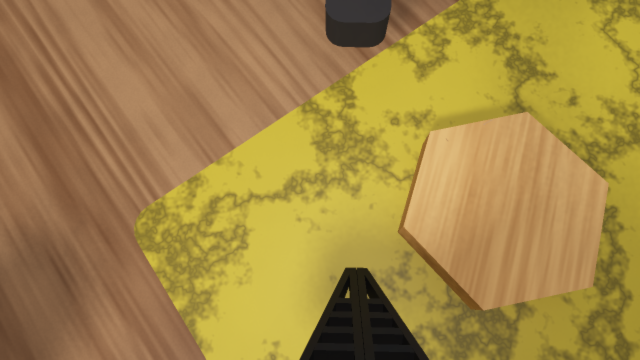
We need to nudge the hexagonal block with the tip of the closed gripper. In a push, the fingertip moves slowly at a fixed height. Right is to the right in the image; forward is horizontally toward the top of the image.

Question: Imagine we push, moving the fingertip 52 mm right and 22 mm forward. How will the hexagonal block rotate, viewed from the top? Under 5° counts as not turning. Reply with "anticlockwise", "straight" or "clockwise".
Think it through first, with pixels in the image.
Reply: The push goes from [356, 273] to [482, 216].
In the image, it goes mostly right.
The center of mass is at [499, 208].
The push's line passes through the center of mass.
Pushing right, through the center of mass, slides it with almost no turn.
Answer: straight

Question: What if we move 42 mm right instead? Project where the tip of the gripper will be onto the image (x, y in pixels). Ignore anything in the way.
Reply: [463, 273]

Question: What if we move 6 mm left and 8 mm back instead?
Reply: [341, 293]

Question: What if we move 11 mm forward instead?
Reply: [355, 244]

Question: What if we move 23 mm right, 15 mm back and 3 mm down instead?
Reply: [415, 312]

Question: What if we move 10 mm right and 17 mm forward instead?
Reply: [380, 229]
